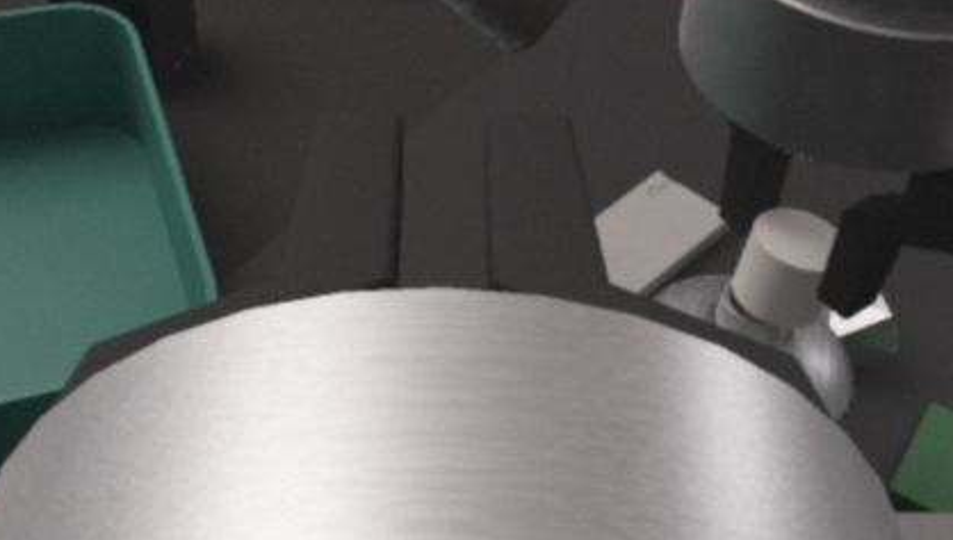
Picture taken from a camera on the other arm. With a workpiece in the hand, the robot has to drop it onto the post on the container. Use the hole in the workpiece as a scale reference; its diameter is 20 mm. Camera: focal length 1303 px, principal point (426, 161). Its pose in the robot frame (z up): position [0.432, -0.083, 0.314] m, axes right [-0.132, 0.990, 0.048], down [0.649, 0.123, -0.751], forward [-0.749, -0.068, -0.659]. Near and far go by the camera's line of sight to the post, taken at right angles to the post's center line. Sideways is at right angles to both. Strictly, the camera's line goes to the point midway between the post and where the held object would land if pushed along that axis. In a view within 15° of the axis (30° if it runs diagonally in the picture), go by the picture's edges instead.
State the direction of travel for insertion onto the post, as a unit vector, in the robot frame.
[0.00, 0.00, -1.00]
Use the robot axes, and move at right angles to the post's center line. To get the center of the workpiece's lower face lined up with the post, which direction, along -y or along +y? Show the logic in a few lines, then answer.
Move right ≈ -4.0 mm, along [0.27, 0.96, 0.00]
Move to the far side ≈ 3.3 mm, along [-0.96, 0.27, 0.00]
y: -4.0 × 0.96 + 3.3 × 0.27 = -2.9 mm
=> -y
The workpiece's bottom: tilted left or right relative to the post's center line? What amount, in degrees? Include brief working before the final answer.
Bottom at (776, 296)
10 mm back along its center line: (789, 266)
If it were straight, that would be at (786, 268)
The difference has a component of 2.5 px right
At about 4.29 px/mm, that's 2.5 / 4.29 = 0.6 mm
Its rear end leans asin(0.6 / 10) = 3° that way, so its bottom points left
=> 3° left
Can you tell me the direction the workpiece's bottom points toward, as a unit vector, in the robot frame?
[0.08, -0.08, -0.99]
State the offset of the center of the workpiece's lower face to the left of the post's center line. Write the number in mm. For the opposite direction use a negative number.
-4.0
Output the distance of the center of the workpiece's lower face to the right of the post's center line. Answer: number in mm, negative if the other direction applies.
+4.0
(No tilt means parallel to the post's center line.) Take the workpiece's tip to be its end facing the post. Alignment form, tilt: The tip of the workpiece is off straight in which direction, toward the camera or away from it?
The tip is off straight by 6° toward the camera.
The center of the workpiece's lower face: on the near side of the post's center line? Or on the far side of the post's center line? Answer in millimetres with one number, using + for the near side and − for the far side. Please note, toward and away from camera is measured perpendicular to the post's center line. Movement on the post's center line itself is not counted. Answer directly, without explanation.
+3.3
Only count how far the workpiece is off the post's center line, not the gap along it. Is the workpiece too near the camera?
Yes
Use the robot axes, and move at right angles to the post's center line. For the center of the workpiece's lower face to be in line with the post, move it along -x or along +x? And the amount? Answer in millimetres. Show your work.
Move right ≈ -4.0 mm, along [0.27, 0.96, 0.00]
Move to the far side ≈ 3.3 mm, along [-0.96, 0.27, 0.00]
x: -4.0 × 0.27 + 3.3 × -0.96 = -4.2 mm
=> 4.2 mm -x
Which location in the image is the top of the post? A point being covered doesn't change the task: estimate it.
(759, 297)
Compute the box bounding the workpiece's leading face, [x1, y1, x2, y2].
[732, 265, 821, 329]
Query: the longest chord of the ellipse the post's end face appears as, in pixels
75
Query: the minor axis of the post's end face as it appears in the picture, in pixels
51
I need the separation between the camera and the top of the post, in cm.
34.1 cm
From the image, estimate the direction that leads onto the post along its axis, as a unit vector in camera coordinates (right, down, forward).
[-0.05, 0.75, 0.66]
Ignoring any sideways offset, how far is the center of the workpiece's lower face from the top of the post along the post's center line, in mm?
5.5 mm
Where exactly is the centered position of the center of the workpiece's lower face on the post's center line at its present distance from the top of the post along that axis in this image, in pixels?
(763, 282)
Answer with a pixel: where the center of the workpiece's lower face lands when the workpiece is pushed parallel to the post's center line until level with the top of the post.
(771, 311)
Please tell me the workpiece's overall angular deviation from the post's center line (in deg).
7
